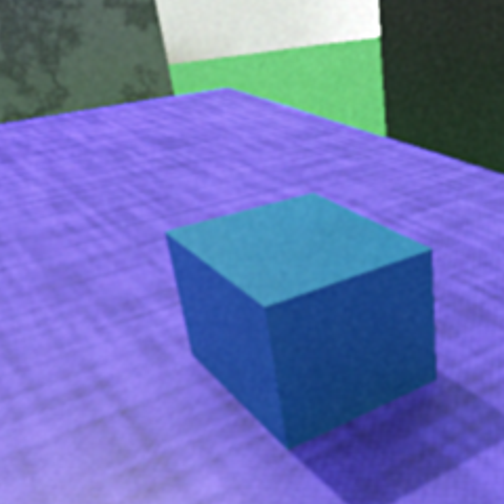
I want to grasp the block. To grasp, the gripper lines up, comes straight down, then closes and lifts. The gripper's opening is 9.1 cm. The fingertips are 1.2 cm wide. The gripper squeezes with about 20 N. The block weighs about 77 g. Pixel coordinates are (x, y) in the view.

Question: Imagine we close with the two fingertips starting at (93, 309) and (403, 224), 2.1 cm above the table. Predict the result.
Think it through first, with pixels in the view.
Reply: Way in: clear.
The fingers overlap it by 1.6 cm from their tips.
Width at the pads: 4.2 cm
Once gripped, the pads press on it head-on.
Weight: about 77 g
Center of mass: (302, 306), 2.6 cm horizontally from the middle of where it's gripped
The pads can hold that.
Answer: It's held firmly, and lifts cleanly.
